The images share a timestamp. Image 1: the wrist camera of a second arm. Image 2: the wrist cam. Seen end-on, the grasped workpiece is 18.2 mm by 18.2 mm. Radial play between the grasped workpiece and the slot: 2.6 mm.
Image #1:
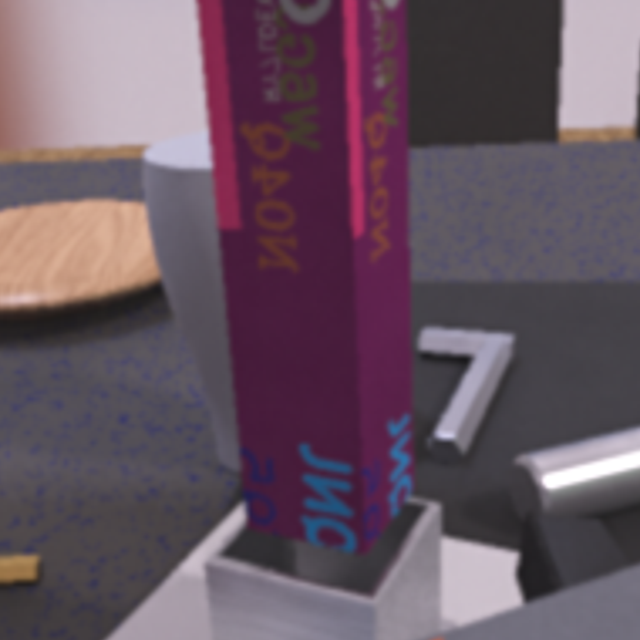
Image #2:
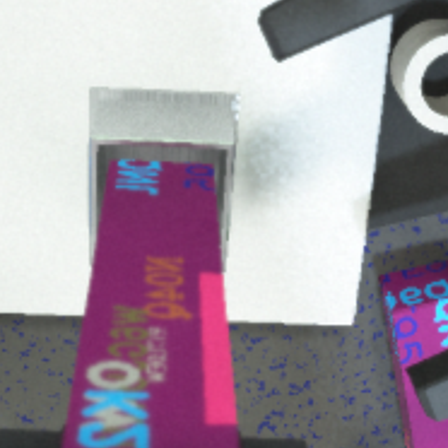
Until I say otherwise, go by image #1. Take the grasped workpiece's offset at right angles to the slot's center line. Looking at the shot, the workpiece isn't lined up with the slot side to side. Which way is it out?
Right
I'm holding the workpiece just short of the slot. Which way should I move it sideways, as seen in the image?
Left.
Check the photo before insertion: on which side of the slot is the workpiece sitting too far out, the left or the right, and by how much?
The right, 1.1 mm
